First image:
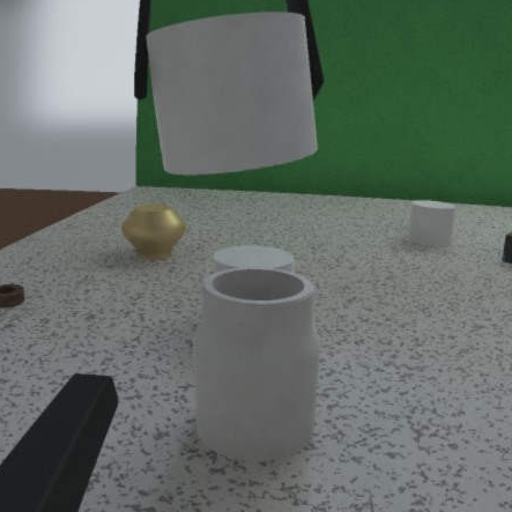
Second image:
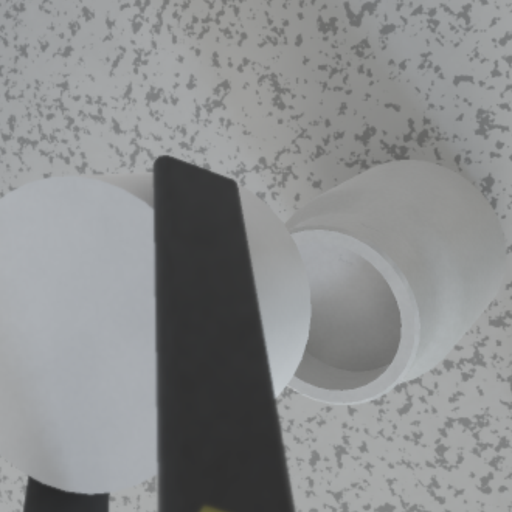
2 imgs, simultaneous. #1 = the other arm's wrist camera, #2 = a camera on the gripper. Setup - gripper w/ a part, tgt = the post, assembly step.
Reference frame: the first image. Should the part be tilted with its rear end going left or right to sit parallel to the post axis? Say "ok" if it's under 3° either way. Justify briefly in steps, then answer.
Leading end at (240, 157)
30 mm back along its center line: (225, 33)
If it were straight, that would be at (246, 33)
The difference has a component of 20.5 px left
At about 4.25 px/mm, that's 20.5 / 4.25 = 4.8 mm
Its rear end leans asin(4.8 / 30) = 9° that way, so its leading end points right
So: Right

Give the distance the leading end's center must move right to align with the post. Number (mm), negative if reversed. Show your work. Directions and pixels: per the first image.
Leading end at (240, 157), post at (258, 283)
Gap along the axis ≈ 36.4 mm
Pushed straight on, it lands at (237, 300)
Its miss has a component of 20.5 px left
Scale that way ≈ 3.71 px/mm
Offset = 20.5 / 3.71 = 5.5 mm
So: +5.5

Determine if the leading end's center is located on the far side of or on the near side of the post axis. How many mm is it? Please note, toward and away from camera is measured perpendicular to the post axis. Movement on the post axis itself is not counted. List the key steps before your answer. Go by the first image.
The first image: leading end at (240, 157), post at (258, 283)
The second image: leading end at (187, 299), post at (325, 317)
Let g be the gap along the axis, d the offset away from the first image's camera, and s the offset to the right in the first image
s ≈ -5.5 mm
In the first image it looks 29.7 mm out along the axis: 0.94 g + 0.33 d + 0.01 s = 29.7
In the second image it looks -14.0 mm across the axis (down is positive): 0.99 d + 0.1 s = -14.0
Solving: g = 36.4 mm, d = -13.6 mm
So: Near side, 13.6 mm

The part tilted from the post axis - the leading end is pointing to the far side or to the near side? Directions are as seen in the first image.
Far side
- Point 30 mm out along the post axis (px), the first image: (261, 177)
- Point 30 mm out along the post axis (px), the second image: (249, 377)
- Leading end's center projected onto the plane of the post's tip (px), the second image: (289, 239)
